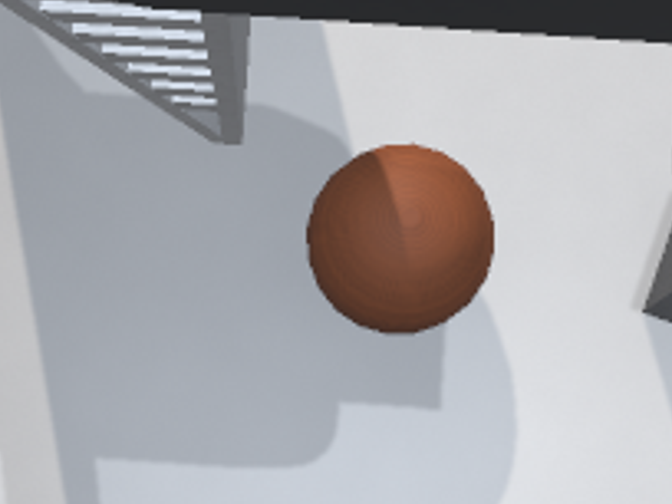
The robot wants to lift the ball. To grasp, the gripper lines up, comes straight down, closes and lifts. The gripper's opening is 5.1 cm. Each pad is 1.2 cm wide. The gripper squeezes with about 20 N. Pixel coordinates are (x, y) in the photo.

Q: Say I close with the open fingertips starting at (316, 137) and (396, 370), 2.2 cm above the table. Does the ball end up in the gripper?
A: Yes.
